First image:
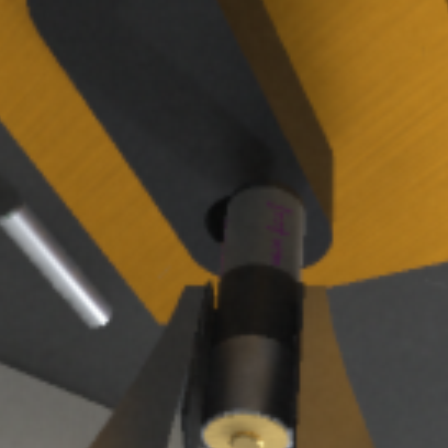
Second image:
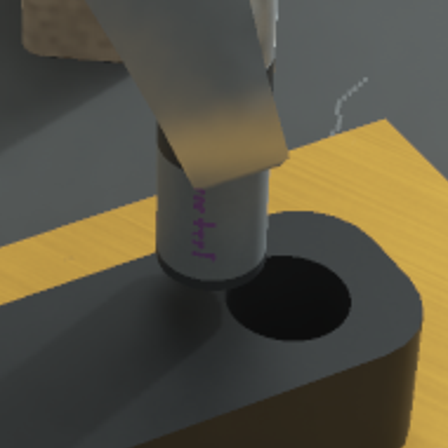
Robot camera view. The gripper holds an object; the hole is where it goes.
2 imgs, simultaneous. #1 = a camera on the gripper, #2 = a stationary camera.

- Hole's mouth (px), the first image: (246, 223)
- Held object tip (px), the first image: (266, 206)
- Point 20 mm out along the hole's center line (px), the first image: (239, 304)
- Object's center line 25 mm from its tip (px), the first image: (257, 311)
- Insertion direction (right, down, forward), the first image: [0.01, -0.78, 0.63]
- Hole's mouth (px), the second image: (287, 297)
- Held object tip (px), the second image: (210, 255)
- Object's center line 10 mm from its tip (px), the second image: (212, 200)
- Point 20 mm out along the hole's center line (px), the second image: (295, 184)
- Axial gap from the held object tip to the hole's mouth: 4.5 mm
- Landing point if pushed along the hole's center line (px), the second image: (209, 279)
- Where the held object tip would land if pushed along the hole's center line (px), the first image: (267, 189)
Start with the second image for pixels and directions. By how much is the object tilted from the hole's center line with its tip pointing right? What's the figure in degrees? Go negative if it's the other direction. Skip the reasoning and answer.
+1
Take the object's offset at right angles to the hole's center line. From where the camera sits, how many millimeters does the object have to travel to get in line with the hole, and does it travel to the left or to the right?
10.2 mm, to the right
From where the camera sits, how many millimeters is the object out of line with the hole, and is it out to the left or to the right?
10.2 mm, to the left
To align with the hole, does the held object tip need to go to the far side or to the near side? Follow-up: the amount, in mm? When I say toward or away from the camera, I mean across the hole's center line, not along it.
2.3 mm to the near side
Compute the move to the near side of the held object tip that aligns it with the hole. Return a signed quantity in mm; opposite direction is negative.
+2.3
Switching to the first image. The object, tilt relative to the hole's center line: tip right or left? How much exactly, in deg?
1° right
